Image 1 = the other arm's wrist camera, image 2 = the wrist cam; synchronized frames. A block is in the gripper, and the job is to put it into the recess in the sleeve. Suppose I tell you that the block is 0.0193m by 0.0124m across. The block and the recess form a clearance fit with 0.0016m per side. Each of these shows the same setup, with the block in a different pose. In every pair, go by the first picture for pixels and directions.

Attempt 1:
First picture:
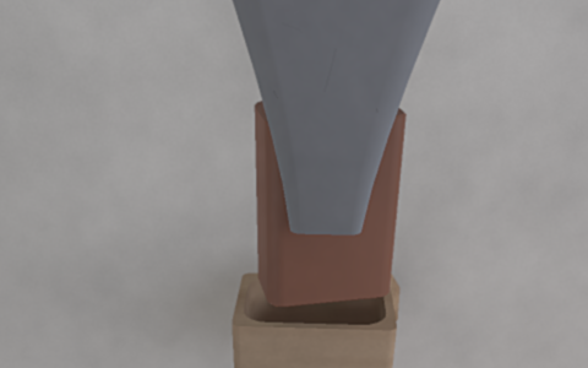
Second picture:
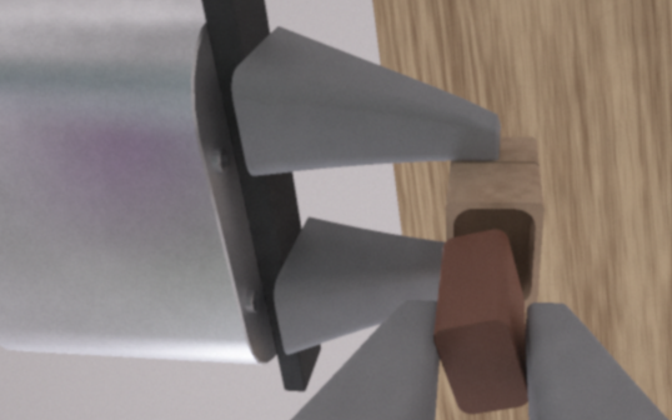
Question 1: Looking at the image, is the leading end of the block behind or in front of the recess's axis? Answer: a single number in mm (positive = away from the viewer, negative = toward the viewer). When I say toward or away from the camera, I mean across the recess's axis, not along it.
-1.7
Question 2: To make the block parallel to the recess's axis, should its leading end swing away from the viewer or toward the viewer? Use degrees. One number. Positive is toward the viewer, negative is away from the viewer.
0
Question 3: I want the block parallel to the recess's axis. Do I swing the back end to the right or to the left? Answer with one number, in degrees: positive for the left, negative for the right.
0
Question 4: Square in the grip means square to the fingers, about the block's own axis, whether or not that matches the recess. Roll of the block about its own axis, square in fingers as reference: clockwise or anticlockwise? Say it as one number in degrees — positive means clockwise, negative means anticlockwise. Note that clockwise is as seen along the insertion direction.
-14
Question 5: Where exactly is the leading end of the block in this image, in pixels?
[322, 284]
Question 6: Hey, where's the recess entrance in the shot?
[314, 299]
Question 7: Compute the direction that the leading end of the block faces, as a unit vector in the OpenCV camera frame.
[0.00, 0.84, 0.55]
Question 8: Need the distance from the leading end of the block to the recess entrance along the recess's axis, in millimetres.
3.6 mm

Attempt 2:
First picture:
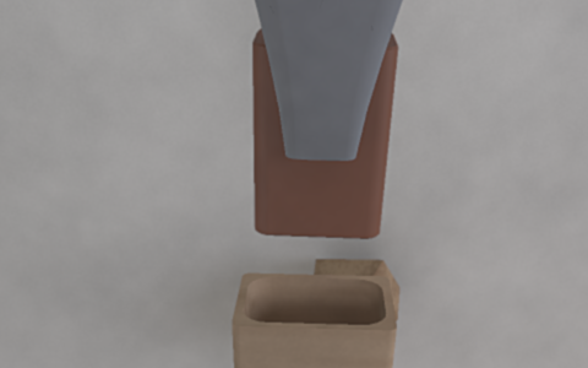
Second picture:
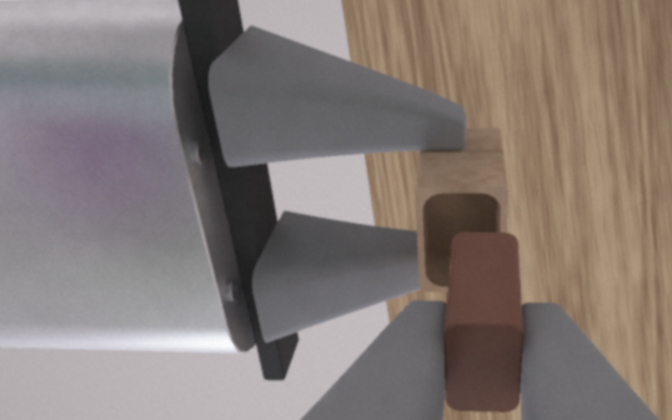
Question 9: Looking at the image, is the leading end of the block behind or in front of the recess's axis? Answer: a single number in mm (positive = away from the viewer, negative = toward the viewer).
4.3
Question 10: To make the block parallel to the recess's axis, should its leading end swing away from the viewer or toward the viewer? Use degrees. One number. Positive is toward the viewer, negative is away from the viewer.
2
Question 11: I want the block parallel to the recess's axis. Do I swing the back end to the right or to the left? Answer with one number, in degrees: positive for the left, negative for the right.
1
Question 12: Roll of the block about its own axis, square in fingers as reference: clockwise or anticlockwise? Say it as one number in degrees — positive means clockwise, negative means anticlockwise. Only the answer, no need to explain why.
0
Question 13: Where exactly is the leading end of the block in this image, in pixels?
[317, 221]
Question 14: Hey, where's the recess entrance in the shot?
[314, 299]
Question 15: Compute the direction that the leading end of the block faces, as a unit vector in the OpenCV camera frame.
[-0.02, 0.82, 0.58]
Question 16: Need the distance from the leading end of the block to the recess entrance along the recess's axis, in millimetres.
11.7 mm
